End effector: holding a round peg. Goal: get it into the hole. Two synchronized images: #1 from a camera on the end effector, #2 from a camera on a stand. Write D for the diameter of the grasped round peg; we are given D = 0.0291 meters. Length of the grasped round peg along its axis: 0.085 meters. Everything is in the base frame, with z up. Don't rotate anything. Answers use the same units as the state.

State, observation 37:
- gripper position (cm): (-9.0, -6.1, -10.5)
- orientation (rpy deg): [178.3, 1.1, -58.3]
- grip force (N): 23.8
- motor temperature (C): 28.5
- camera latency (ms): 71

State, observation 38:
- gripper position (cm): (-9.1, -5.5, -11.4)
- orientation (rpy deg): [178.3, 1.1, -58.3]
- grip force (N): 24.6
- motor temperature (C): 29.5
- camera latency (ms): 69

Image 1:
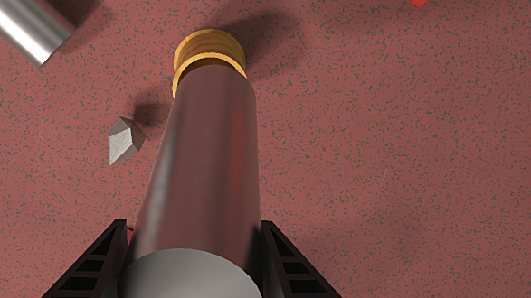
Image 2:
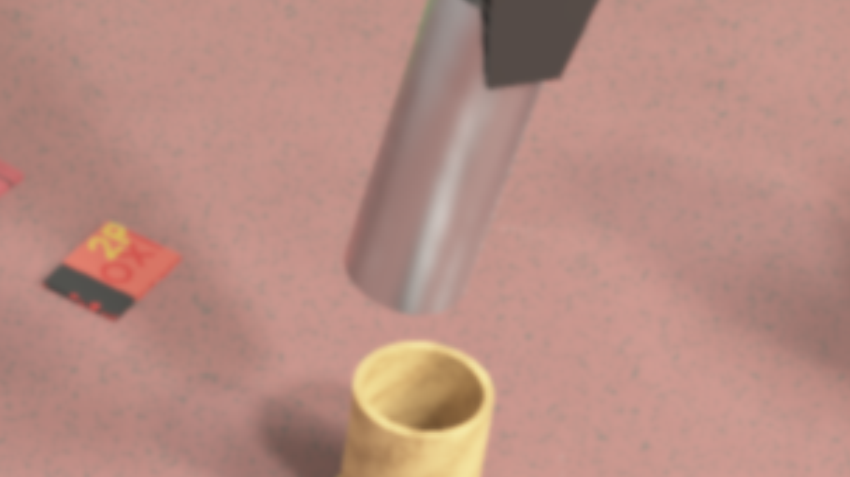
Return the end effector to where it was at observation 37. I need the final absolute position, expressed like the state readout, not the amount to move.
(-9.0, -6.1, -10.5)
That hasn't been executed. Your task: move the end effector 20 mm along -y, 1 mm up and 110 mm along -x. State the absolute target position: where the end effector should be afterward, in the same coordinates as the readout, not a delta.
(-20.1, -7.5, -11.3)
